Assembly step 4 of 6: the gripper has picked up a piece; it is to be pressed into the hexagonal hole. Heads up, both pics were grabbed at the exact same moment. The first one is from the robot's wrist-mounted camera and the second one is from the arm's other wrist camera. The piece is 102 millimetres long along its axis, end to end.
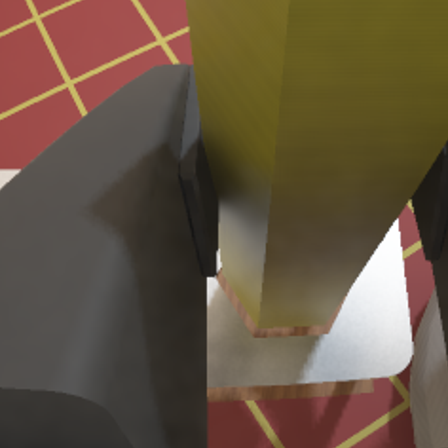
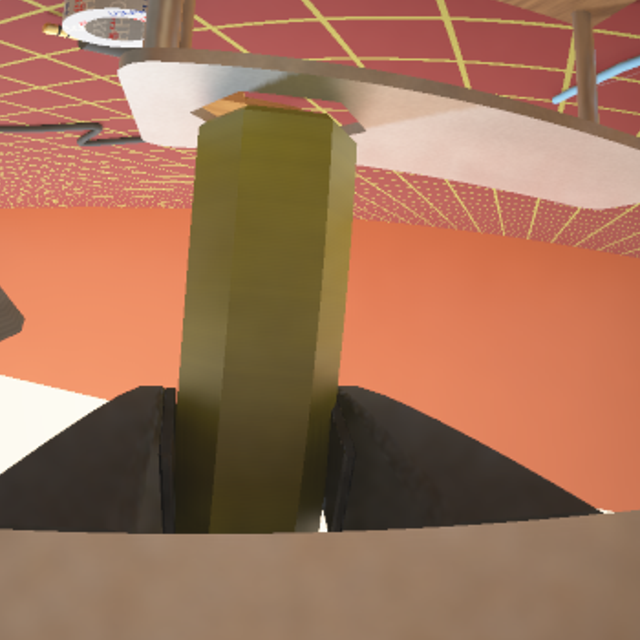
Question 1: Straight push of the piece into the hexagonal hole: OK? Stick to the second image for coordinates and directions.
Yes. It's lined up and straight, so push it straight in.
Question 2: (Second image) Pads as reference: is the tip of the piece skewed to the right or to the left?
Right
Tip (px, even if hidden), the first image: x=287, y=273
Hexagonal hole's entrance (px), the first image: x=287, y=274
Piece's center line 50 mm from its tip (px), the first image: x=310, y=177
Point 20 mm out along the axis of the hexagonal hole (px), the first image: x=294, y=246
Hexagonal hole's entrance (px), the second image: x=279, y=120
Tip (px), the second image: x=279, y=127
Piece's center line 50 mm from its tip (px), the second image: x=254, y=431
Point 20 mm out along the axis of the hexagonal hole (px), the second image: x=271, y=239
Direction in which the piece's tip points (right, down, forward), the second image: [0.08, -0.98, -0.16]
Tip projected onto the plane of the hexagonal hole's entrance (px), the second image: x=279, y=120
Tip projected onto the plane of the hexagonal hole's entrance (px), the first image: x=287, y=274
